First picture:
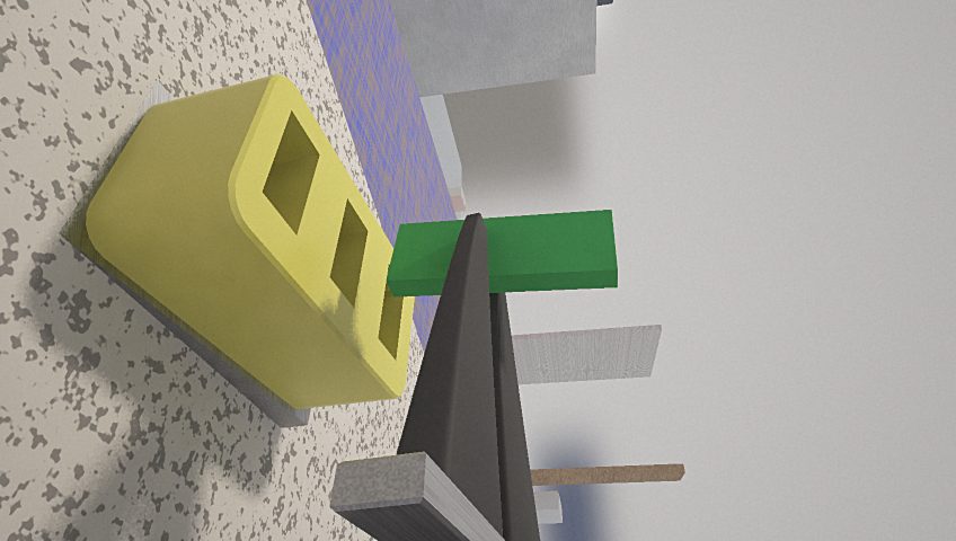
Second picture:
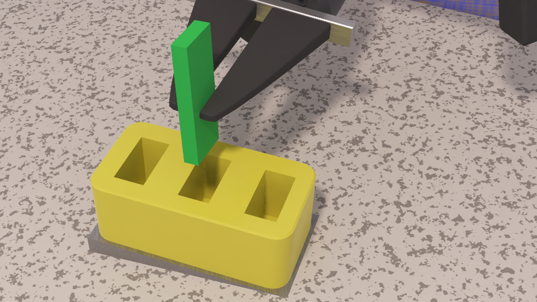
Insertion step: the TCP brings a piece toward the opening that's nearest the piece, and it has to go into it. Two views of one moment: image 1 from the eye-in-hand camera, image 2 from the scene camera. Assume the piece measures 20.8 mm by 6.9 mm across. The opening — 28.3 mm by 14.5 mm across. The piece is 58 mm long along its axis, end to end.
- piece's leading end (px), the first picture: (396, 259)
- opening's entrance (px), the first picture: (350, 252)
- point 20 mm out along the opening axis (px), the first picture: (418, 240)
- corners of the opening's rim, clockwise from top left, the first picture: (347, 198), (368, 230), (354, 308), (329, 277)
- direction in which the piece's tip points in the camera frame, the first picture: [-0.98, 0.05, 0.19]
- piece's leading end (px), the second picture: (201, 150)
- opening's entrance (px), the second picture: (205, 177)
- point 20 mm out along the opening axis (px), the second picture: (204, 144)
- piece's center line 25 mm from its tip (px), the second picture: (197, 103)
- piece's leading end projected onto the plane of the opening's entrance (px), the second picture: (202, 171)
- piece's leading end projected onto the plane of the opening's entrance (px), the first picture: (353, 266)
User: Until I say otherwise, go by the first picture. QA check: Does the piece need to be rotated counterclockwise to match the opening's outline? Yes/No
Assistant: Yes
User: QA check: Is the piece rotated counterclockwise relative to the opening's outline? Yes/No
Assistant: No
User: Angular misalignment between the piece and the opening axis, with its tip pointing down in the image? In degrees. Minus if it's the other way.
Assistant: -5.8
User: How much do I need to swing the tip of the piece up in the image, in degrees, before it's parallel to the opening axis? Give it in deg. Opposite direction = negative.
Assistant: -5.8
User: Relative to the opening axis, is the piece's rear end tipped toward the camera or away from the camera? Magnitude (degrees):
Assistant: away, 1.0°
